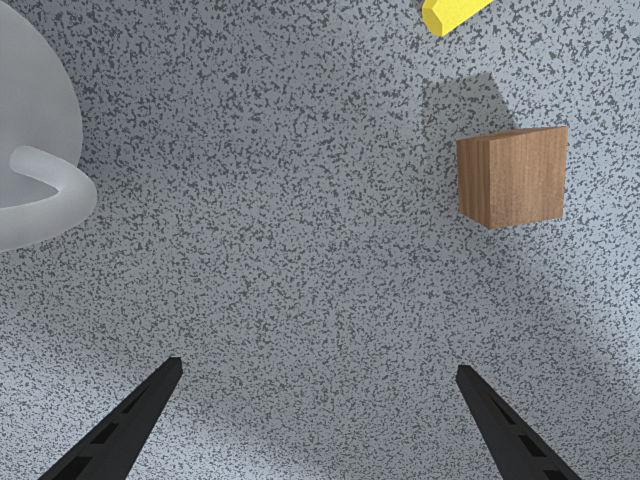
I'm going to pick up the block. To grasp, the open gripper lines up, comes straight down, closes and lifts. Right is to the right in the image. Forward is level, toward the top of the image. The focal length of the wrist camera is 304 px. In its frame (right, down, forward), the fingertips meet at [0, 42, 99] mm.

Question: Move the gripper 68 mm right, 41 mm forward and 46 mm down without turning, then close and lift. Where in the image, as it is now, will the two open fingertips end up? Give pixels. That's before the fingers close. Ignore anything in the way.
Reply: [375, 210] and [588, 215]

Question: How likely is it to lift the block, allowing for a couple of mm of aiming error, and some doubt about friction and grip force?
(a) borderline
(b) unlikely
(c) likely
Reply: a

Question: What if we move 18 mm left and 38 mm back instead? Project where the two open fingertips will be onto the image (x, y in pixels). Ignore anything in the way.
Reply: [149, 449] and [393, 456]

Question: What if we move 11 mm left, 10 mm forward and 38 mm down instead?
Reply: [191, 283] and [397, 289]

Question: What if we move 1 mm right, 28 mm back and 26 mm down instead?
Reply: [220, 375] and [424, 380]

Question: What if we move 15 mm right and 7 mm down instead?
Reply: [233, 351] and [492, 358]

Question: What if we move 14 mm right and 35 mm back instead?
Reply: [235, 445] and [482, 452]
